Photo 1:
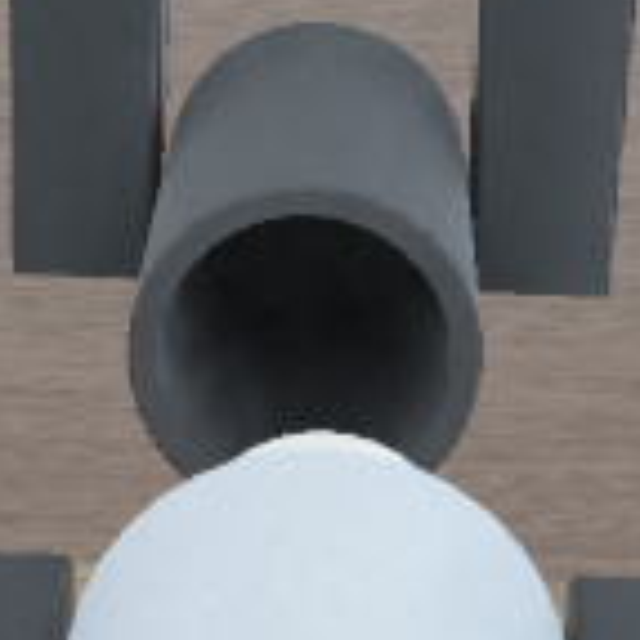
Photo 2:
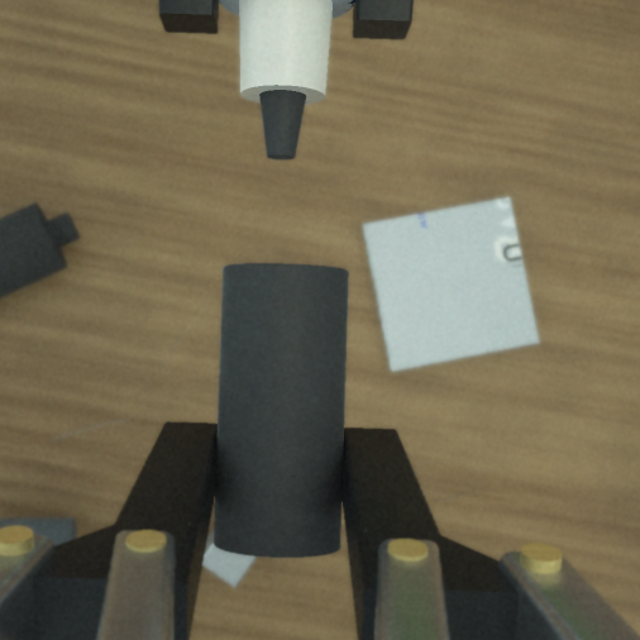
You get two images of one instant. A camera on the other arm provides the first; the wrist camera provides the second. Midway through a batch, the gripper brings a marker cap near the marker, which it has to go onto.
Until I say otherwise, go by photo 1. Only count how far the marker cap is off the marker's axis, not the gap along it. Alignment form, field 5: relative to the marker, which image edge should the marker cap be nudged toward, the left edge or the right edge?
Right edge
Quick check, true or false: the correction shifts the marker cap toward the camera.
False
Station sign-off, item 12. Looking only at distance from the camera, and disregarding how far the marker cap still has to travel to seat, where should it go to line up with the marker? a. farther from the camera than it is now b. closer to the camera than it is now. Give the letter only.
a
